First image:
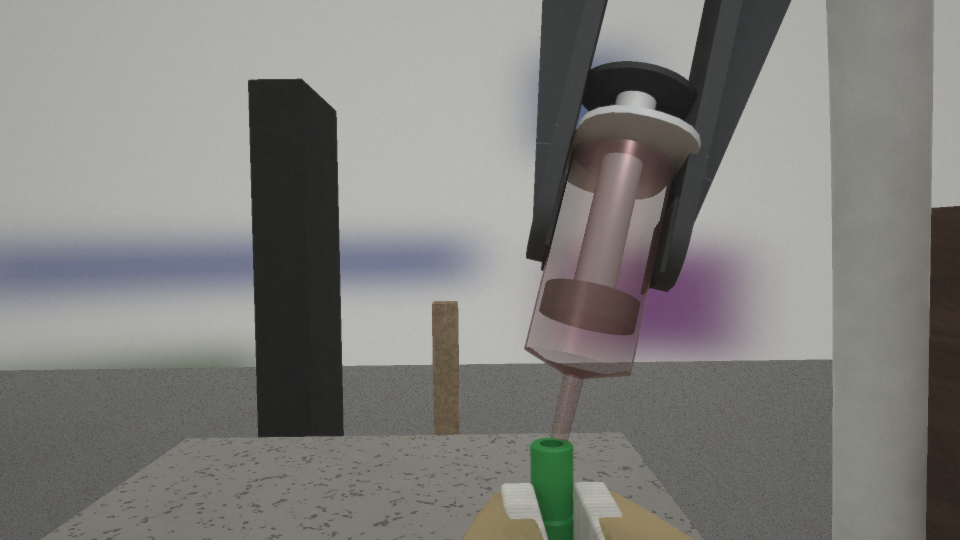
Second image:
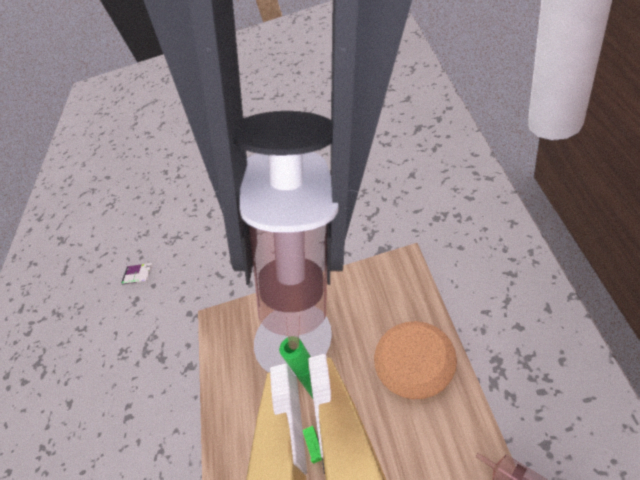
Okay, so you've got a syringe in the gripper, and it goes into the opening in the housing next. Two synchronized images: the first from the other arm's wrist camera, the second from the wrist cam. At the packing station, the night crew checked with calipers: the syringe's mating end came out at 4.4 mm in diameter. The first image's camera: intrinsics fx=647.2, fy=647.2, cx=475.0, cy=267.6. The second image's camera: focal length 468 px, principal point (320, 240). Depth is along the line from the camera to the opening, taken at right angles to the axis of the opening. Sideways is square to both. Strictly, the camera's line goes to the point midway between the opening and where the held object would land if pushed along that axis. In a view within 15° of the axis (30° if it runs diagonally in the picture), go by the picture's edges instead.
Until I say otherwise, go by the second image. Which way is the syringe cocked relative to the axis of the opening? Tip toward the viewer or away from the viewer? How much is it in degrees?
Toward, 8 degrees
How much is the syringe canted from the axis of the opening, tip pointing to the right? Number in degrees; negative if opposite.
-20
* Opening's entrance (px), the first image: (551, 443)
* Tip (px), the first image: (558, 439)
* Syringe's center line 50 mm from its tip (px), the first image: (611, 208)
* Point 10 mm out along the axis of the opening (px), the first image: (551, 393)
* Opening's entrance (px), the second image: (290, 346)
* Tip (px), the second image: (293, 345)
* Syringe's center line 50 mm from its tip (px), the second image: (288, 221)
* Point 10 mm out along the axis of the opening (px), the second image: (281, 333)
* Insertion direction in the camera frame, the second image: [0.24, 0.61, 0.76]
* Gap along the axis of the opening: 0.8 mm
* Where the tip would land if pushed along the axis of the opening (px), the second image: (294, 346)
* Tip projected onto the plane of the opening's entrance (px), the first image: (558, 443)
